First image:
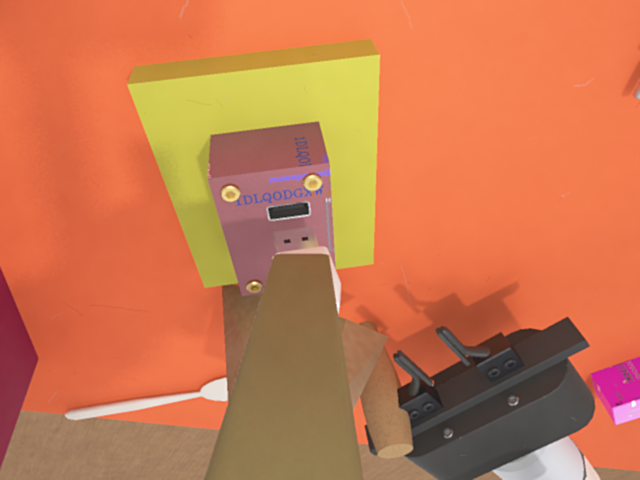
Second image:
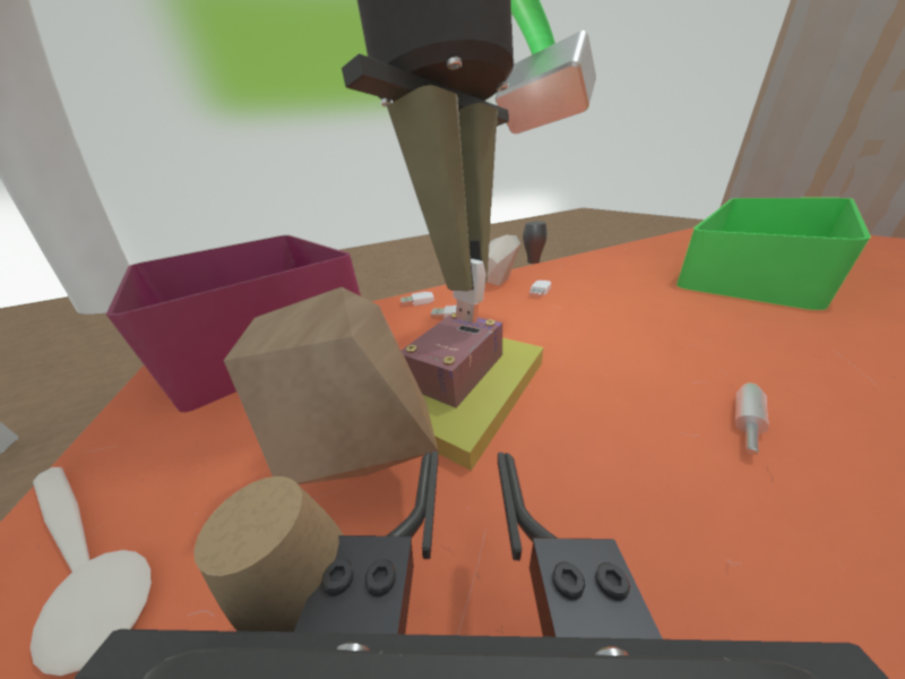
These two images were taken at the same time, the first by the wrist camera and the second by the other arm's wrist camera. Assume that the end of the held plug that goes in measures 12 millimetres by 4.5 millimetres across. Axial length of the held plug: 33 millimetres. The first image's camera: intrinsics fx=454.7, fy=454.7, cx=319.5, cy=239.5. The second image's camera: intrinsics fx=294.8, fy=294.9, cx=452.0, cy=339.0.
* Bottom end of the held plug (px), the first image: (293, 234)
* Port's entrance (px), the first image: (288, 211)
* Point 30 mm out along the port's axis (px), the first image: (298, 284)
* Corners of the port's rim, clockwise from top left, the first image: (267, 207), (308, 202), (309, 214), (269, 219)
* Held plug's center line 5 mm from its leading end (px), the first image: (295, 244)
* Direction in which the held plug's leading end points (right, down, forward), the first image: [-0.22, -0.61, 0.77]
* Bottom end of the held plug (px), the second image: (466, 319)
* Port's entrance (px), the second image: (469, 329)
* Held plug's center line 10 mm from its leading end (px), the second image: (467, 302)
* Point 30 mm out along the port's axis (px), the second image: (465, 279)
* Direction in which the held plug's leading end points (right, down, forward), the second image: [-0.05, 0.88, 0.48]
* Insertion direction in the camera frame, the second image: [0.09, 0.86, 0.50]
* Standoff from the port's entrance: 8 mm
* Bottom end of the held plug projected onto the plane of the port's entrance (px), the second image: (467, 331)
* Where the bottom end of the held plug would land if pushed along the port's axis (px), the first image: (290, 217)
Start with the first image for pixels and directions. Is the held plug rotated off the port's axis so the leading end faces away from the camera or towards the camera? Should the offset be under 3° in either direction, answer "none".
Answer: Away
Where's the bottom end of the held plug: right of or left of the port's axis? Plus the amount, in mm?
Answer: 0 mm
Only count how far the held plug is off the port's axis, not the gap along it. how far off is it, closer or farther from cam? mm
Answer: farther, 3 mm
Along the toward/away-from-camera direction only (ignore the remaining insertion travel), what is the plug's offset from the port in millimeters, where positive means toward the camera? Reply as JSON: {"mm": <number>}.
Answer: {"mm": -3}
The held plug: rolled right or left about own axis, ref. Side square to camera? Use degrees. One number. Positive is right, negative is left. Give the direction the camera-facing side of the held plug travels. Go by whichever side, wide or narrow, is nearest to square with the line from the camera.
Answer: 10.6
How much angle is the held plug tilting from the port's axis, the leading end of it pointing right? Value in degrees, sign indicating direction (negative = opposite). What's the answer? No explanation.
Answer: -5.5
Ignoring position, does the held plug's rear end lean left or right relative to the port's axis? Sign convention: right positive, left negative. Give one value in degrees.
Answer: 5.5
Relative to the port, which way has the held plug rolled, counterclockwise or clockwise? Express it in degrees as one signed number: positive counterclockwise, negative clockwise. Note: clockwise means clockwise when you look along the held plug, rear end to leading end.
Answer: -4.5
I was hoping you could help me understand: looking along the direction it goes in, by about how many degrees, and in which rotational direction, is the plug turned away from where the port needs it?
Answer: 4.5° clockwise
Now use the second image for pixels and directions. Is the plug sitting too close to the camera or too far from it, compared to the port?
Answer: Too close
